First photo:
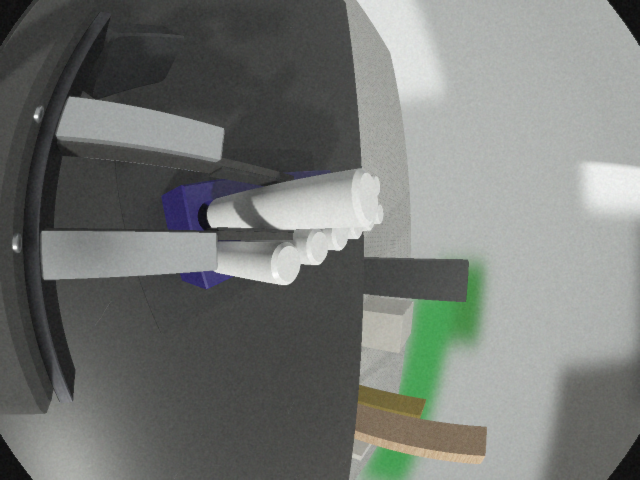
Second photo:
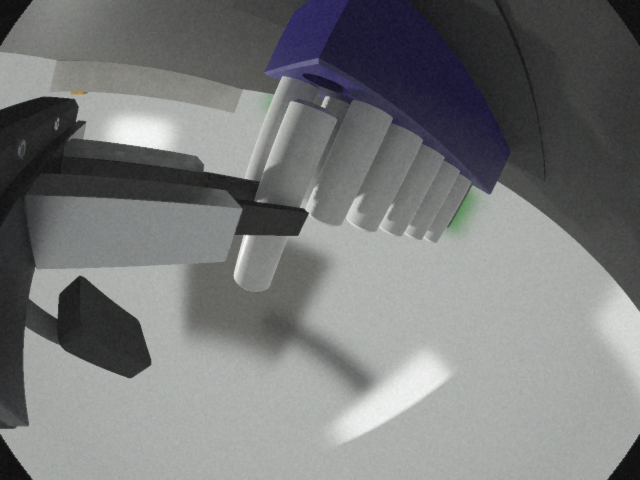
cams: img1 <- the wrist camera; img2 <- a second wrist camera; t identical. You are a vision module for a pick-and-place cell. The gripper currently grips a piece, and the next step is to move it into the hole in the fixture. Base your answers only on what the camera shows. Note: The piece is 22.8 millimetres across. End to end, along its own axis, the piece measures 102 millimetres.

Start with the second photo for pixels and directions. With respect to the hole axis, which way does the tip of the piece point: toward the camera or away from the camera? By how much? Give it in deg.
0°
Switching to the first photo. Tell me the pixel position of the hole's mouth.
(211, 216)
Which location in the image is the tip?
(220, 215)
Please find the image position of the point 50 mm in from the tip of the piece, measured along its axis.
(272, 207)
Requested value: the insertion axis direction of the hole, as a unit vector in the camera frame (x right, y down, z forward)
[-0.83, 0.00, 0.56]
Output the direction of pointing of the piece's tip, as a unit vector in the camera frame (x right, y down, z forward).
[-0.83, 0.00, 0.56]
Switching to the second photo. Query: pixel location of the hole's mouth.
(326, 83)
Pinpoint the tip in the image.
(315, 106)
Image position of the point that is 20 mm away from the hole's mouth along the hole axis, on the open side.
(308, 122)
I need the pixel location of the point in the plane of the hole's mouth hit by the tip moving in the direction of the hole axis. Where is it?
(325, 83)
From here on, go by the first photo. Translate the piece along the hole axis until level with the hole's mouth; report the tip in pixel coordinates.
(211, 216)
